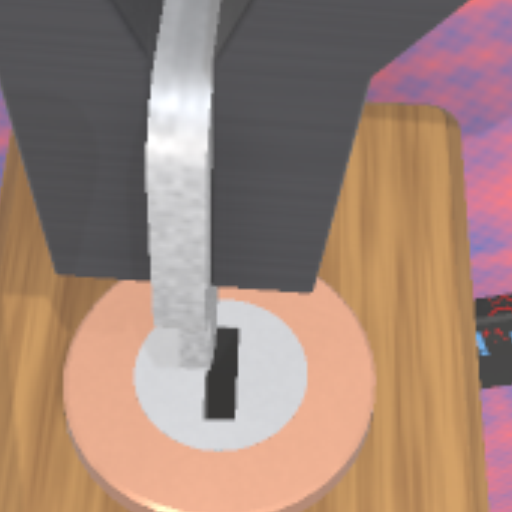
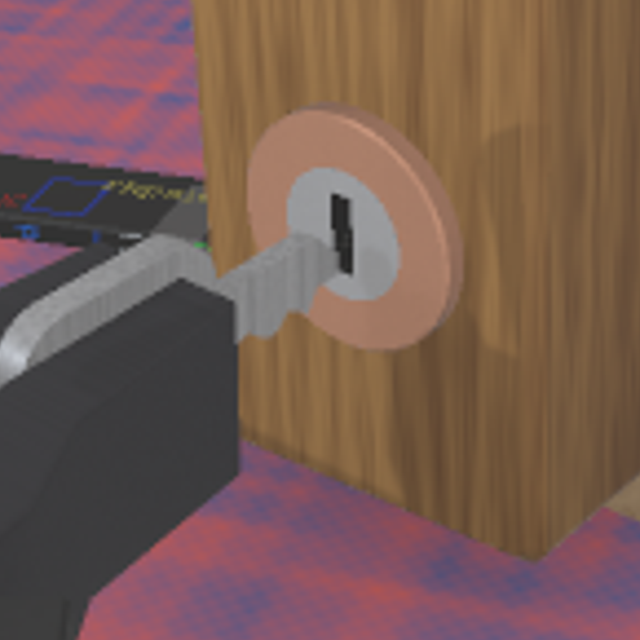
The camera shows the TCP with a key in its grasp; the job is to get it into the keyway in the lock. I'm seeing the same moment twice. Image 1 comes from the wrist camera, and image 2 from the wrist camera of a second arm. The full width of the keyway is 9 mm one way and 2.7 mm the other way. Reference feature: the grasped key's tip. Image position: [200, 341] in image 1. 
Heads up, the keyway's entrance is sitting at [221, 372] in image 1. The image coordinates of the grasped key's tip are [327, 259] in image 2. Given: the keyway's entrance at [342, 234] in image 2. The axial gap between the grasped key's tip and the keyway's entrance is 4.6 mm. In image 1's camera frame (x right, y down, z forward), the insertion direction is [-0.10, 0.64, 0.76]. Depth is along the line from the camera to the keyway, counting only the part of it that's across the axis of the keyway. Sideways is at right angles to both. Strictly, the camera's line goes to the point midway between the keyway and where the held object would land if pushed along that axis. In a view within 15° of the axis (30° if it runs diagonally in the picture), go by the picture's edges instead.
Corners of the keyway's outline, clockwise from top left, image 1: [208, 326], [239, 327], [235, 420], [202, 419]
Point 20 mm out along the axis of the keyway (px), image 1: [224, 236]
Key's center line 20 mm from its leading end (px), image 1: [200, 196]
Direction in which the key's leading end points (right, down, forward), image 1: [-0.10, 0.64, 0.76]
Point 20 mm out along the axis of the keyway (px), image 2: [210, 317]
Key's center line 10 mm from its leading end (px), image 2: [261, 301]
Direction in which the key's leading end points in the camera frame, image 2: [0.61, -0.39, 0.69]
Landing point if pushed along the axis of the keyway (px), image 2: [356, 241]
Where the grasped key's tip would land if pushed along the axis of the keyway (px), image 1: [200, 369]
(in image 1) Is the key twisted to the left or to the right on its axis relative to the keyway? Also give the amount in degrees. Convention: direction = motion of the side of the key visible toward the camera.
3° left
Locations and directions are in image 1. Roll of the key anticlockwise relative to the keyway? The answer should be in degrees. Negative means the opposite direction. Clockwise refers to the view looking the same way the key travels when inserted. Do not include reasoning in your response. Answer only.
-3
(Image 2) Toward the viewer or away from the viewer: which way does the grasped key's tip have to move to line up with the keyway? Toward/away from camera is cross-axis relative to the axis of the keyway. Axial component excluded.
Away
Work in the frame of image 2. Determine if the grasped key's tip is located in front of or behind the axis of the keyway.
In front
